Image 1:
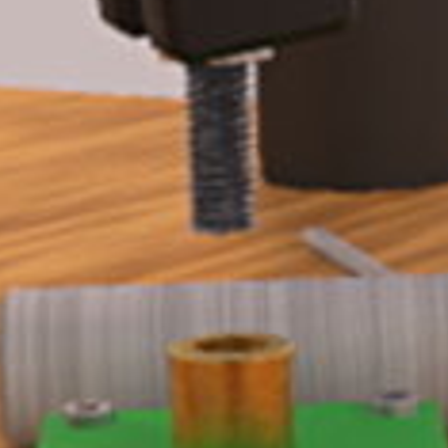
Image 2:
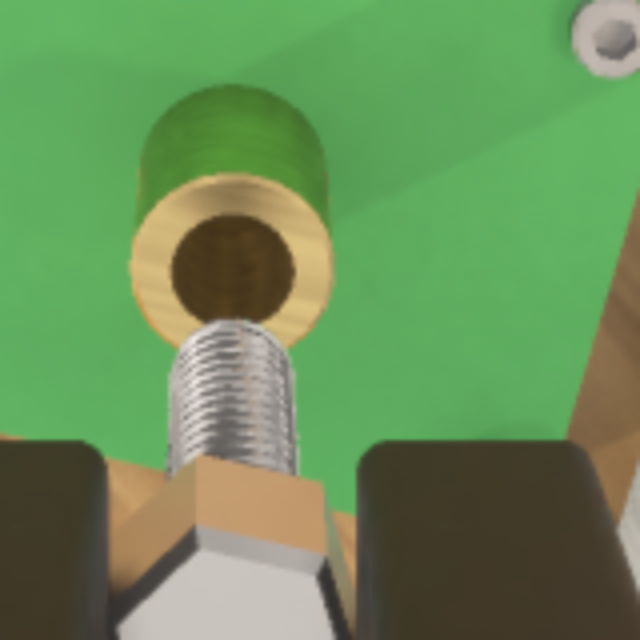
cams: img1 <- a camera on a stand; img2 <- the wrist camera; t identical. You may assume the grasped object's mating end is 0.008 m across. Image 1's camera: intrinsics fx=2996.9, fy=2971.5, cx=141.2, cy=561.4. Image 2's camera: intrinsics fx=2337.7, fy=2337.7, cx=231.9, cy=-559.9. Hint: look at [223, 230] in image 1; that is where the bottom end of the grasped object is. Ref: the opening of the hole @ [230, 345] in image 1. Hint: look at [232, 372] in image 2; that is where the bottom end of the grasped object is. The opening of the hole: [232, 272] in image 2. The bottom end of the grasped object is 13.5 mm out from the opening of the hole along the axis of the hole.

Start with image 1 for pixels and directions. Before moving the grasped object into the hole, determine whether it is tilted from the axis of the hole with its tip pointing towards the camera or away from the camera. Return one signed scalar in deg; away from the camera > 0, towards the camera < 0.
0.0
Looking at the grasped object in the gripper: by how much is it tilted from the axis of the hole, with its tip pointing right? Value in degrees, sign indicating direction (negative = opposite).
0.0
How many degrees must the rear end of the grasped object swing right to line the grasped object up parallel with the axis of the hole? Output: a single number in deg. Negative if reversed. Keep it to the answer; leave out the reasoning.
0.0
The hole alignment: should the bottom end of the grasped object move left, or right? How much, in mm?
0 mm
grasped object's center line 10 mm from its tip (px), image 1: [219, 143]
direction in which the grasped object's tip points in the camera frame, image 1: [0.04, 0.96, 0.29]
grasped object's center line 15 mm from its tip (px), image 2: [232, 513]
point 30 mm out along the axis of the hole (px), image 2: [232, 535]
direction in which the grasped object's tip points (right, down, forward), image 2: [0.00, -0.15, 0.99]
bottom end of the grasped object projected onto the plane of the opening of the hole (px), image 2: [232, 267]
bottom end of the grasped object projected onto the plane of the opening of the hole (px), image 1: [227, 345]
